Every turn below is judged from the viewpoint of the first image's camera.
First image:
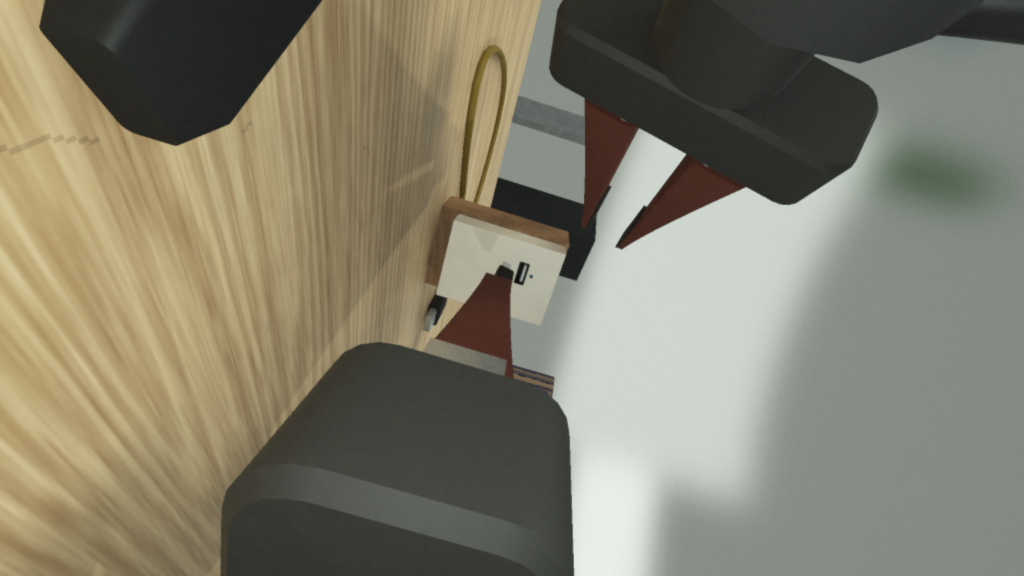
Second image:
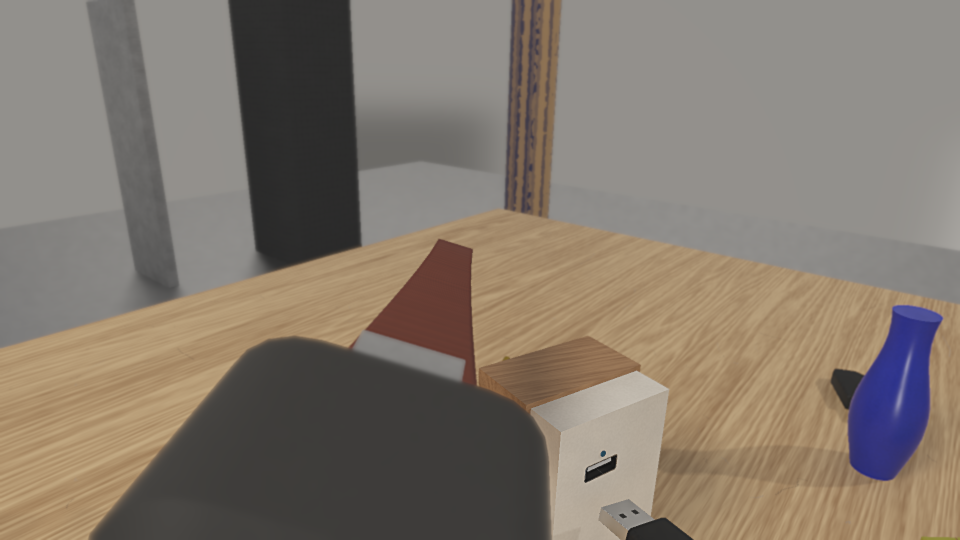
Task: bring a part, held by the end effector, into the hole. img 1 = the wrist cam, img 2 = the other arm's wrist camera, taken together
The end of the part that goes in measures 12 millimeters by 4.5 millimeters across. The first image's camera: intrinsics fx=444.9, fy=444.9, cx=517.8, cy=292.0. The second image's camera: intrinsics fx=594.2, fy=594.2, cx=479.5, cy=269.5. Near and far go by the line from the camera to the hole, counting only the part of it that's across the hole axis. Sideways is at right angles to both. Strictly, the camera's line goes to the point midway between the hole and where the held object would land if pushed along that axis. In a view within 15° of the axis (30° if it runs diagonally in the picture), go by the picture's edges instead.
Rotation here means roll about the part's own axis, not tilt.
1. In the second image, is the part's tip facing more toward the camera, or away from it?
Away
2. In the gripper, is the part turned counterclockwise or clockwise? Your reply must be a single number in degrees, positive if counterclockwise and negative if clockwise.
-11
